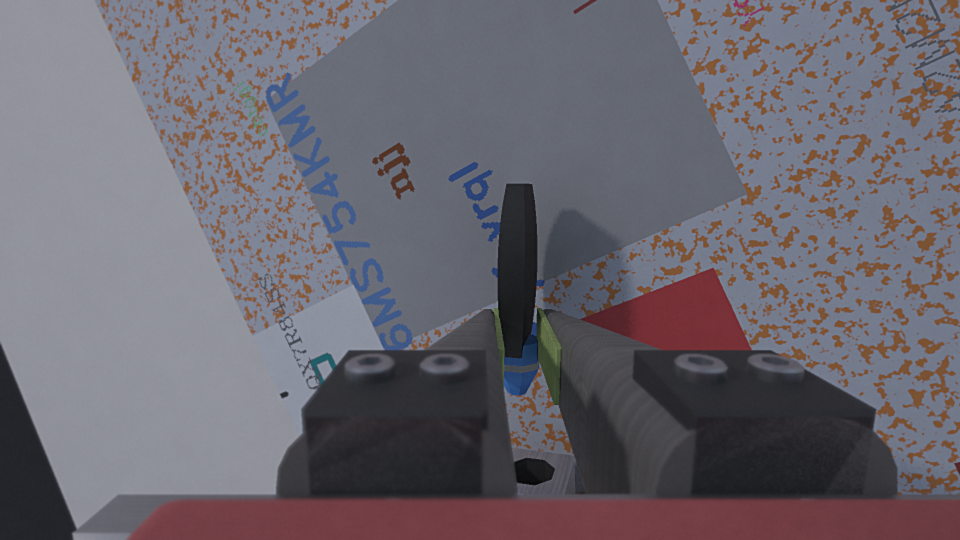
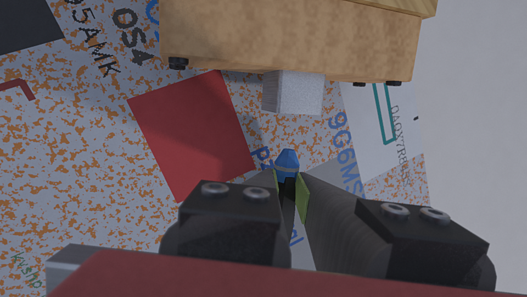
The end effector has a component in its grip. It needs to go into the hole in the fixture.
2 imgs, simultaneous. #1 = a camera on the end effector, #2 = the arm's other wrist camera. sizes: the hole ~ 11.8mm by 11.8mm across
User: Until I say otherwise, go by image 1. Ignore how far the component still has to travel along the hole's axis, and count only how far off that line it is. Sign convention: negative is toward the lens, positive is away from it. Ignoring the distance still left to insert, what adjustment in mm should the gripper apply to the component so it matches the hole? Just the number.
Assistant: -8.8
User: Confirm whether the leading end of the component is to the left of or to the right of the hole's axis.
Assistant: Left
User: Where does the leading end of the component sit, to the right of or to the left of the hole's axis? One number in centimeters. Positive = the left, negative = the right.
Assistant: 0.26
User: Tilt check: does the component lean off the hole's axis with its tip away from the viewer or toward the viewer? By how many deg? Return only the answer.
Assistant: Away, 1°
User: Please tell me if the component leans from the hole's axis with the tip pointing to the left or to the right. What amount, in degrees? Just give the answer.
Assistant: Left, 3°
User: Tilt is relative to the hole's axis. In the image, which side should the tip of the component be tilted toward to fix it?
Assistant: Right
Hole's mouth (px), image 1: (530, 470)
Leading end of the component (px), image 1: (517, 391)
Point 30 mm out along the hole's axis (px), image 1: (525, 357)
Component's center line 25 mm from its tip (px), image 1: (518, 300)
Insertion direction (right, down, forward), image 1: [0.06, 0.99, 0.15]
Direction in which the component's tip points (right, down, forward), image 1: [0.00, 0.99, 0.17]
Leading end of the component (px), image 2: (289, 149)
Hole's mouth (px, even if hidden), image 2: (290, 112)
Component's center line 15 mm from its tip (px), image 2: (284, 180)
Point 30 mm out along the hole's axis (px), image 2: (284, 180)
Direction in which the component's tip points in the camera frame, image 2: [0.12, -0.98, -0.17]
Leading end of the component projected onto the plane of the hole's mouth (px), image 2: (292, 111)
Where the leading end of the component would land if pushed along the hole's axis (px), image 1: (519, 452)
